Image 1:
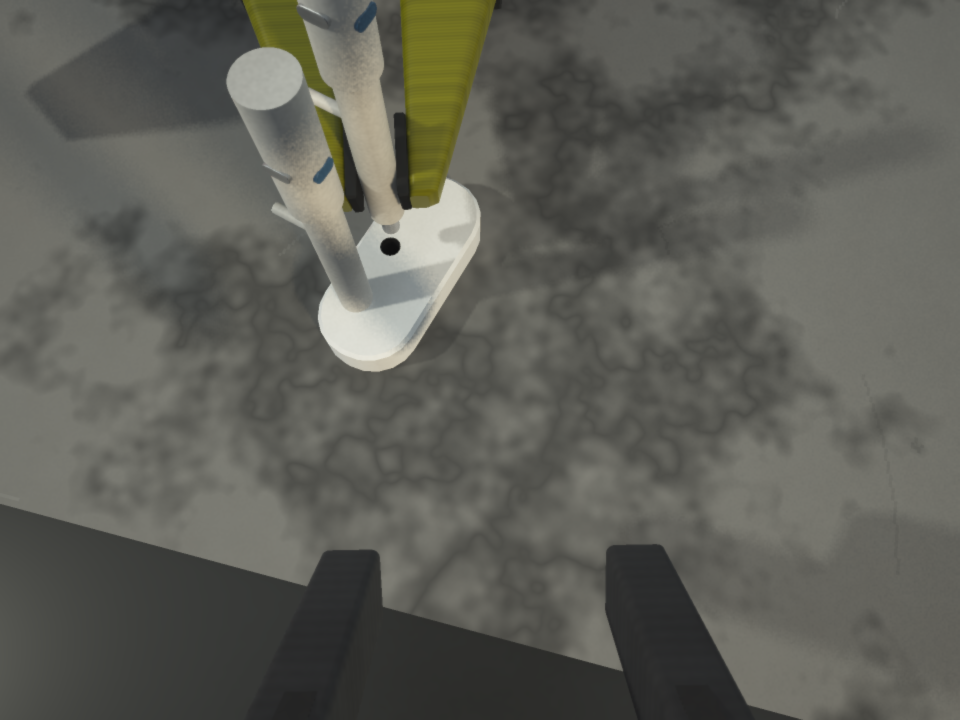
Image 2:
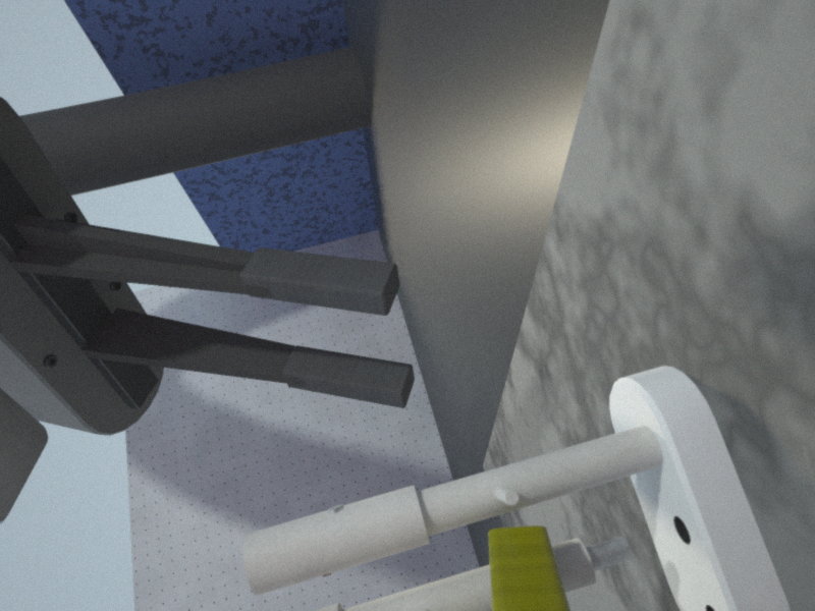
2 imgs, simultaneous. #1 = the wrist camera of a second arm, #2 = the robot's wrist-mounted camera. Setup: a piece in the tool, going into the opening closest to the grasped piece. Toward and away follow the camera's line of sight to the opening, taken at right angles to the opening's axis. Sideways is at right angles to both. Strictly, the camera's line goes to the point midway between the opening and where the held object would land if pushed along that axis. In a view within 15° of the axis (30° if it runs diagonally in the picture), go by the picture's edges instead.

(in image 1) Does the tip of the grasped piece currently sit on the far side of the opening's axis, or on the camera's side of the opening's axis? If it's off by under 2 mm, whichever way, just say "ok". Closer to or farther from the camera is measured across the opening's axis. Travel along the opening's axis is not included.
ok
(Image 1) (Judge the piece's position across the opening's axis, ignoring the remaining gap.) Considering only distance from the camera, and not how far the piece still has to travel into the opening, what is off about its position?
It is too close to the camera
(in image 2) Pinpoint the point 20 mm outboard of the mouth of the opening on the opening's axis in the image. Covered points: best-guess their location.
(578, 562)
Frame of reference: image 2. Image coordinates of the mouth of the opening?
(681, 530)
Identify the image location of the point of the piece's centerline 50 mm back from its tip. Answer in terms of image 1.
(354, 77)
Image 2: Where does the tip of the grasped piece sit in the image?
(626, 547)
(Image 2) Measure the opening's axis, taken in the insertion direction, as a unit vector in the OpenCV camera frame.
[0.96, -0.26, 0.08]
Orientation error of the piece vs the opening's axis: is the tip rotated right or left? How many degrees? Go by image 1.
0°
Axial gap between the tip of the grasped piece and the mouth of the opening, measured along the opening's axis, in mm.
10.5 mm
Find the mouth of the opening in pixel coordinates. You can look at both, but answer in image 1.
(390, 246)
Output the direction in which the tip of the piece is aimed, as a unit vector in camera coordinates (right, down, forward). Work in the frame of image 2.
[0.96, -0.25, 0.08]
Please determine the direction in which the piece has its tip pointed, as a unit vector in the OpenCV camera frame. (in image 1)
[0.00, 0.31, 0.95]
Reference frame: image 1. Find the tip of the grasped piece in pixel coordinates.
(391, 226)
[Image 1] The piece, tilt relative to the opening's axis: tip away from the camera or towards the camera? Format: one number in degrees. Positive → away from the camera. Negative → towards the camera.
0
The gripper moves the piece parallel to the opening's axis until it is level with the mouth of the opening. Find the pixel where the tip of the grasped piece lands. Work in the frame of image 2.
(679, 531)
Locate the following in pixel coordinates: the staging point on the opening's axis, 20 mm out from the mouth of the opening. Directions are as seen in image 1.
(379, 204)
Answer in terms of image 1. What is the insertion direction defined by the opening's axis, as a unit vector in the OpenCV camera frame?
[0.00, 0.31, 0.95]
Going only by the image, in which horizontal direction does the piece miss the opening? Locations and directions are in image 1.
Rightward
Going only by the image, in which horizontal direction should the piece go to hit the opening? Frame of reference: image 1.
Leftward
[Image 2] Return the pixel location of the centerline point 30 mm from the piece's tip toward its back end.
(469, 596)
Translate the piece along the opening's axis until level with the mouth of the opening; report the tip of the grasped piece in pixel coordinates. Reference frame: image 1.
(396, 247)
